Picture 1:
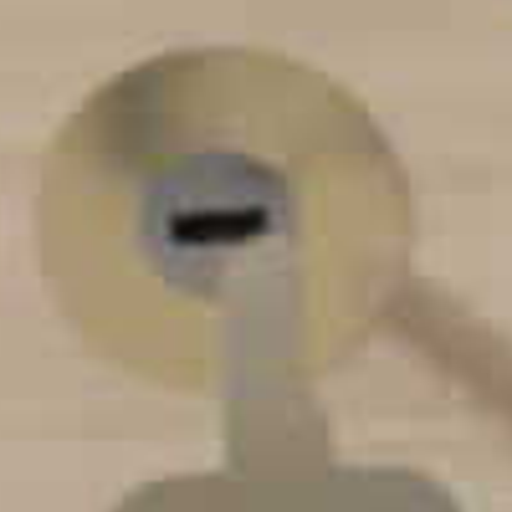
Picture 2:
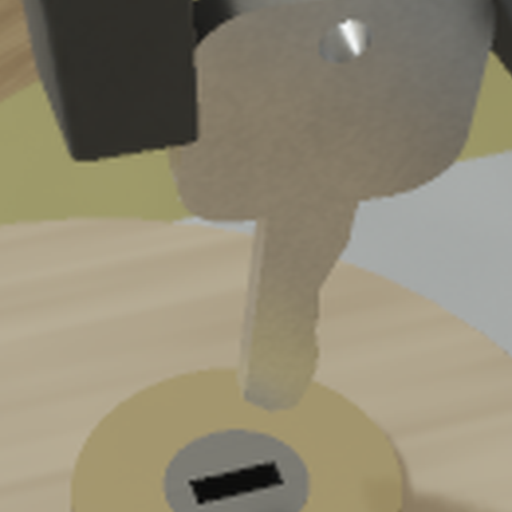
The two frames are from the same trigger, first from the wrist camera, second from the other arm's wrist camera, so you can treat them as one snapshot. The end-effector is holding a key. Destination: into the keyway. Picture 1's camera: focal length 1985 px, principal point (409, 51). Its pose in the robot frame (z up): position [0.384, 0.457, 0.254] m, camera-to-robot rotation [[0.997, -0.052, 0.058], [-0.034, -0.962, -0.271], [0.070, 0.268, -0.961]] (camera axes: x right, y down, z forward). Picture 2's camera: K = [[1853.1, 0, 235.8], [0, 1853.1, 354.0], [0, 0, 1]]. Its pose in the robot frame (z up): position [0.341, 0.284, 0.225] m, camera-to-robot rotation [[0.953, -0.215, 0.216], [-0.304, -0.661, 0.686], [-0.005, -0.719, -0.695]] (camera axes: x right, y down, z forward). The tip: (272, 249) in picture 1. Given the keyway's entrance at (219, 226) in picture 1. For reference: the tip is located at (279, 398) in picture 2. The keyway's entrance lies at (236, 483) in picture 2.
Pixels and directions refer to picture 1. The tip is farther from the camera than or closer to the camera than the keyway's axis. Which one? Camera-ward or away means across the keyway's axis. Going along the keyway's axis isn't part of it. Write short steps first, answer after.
Picture 1: tip at (272, 249), keyway at (219, 226)
Picture 2: tip at (279, 398), keyway at (236, 483)
Let g be the gap along the axis, d the offset away from picture 1's camera, and s the offset to the right in picture 1
s ≈ 4.4 mm
In picture 1 it looks 1.6 mm out along the axis: 0.35 g + 0.94 d - 0.03 s = 1.6
In picture 2 it looks 7.8 mm out along the axis: 0.67 g - 0.72 d + 0.17 s = 7.8
Solving: g = 8.9 mm, d = -1.5 mm
Answer: Closer
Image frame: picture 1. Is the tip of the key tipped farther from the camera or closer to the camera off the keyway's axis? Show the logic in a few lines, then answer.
If it were straight, the key would be seen about 21° from end-on
It's seen about 33° from end-on
Its tail end leans 33 - 21 = 12° farther from the camera, so its tip points closer to the camera
Answer: Closer
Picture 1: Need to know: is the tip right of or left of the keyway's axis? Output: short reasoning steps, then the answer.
Tip at (272, 249), keyway at (219, 226)
Gap along the axis ≈ 8.9 mm
Pushed straight in, it lands at (272, 211)
Its miss has a component of 52.2 px right
Scale that way ≈ 11.74 px/mm
Offset = 52.2 / 11.74 = 4.4 mm
Answer: Right
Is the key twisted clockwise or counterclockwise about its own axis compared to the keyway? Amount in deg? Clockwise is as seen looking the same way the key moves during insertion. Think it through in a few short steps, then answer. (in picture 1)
Across its tip, its midline runs from (257, 249) to (287, 248)
Matched to the keyway, that would run from (257, 250) to (287, 248)
So it's rolled about 2° clockwise
Answer: Clockwise, 2°
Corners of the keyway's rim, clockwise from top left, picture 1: (168, 212), (268, 206), (270, 240), (170, 246)
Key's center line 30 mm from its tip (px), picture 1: (283, 491)
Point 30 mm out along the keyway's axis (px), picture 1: (210, 375)
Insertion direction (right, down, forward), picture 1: [-0.07, -0.27, 0.96]
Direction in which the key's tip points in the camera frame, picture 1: [-0.09, -0.46, 0.88]
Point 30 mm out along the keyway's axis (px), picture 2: (235, 243)
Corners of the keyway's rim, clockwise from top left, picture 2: (189, 481), (274, 461), (284, 484), (198, 505)
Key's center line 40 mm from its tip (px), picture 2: (325, 105)
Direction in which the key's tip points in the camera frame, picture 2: [-0.07, 0.57, 0.82]
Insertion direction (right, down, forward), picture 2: [0.00, 0.72, 0.70]
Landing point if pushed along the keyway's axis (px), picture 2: (278, 463)
